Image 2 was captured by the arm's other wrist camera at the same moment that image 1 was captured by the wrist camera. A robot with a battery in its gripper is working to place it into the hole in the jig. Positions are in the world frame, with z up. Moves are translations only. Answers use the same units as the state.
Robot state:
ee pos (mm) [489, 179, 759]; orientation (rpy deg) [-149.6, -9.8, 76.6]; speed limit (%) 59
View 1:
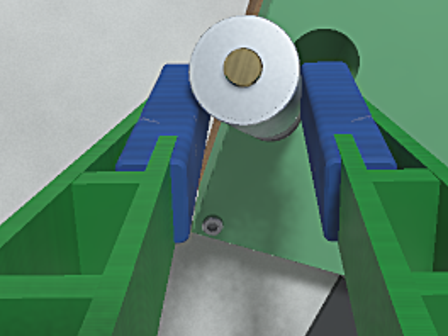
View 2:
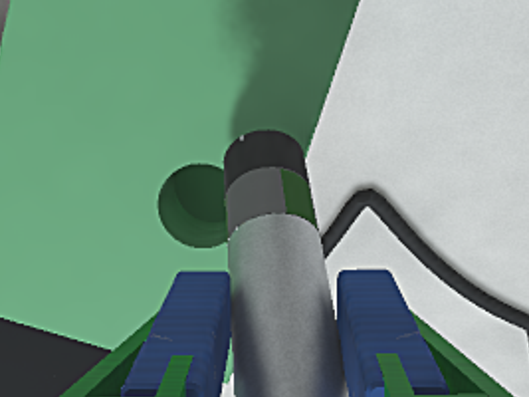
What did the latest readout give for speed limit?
59%
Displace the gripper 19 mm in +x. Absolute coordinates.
[508, 179, 759]
